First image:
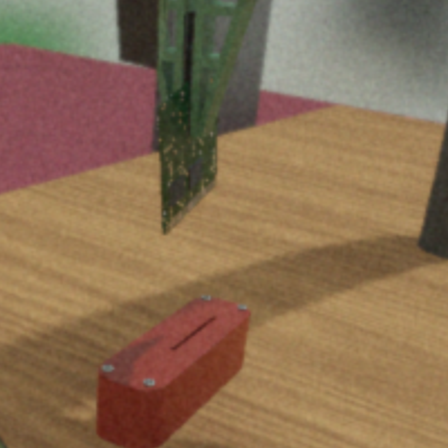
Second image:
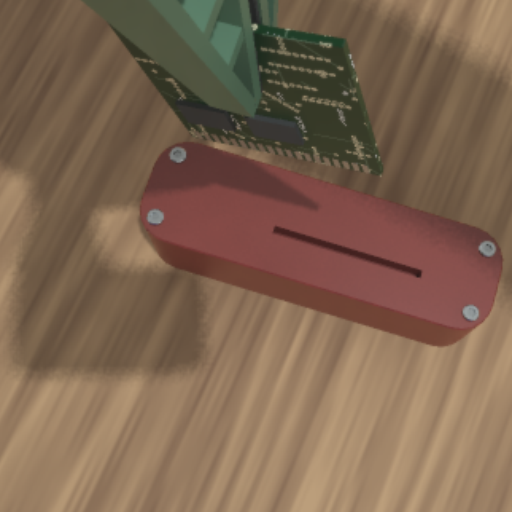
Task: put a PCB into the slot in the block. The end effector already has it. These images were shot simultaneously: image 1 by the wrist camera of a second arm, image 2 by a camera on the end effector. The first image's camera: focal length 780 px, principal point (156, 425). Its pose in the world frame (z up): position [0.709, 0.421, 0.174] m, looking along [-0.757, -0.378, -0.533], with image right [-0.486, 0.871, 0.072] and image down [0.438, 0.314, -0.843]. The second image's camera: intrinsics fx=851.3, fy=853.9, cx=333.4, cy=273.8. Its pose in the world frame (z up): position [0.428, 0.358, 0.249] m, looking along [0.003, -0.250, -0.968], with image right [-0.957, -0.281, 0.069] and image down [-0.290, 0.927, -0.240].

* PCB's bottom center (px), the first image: (190, 208)
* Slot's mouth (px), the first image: (194, 332)
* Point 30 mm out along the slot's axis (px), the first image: (201, 267)
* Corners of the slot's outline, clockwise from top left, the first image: (169, 349), (213, 316), (217, 317), (174, 350)
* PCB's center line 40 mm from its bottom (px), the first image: (189, 103)
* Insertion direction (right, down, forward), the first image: [-0.07, 0.84, 0.53]
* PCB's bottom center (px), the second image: (285, 153)
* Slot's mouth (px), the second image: (347, 251)
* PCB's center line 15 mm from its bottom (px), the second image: (267, 118)
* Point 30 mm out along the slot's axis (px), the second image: (358, 217)
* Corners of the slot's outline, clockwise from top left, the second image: (274, 225), (422, 270), (420, 278), (272, 233)
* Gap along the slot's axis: 58.6 mm
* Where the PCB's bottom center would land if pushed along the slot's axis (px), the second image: (282, 235)
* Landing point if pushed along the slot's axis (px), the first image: (177, 348)
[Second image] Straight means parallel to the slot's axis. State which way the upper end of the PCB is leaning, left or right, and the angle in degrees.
Left, 14 degrees
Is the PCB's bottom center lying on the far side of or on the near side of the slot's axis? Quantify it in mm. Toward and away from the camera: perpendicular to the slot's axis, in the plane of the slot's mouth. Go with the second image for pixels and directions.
Far side, 1.4 mm
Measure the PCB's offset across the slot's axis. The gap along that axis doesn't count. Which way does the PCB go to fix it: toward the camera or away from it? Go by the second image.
Toward the camera, 1.4 mm.
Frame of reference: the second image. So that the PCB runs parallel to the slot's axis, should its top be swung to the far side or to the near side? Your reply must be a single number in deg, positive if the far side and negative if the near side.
-1
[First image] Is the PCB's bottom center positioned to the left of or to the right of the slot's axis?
Left
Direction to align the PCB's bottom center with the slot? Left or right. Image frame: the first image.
Right
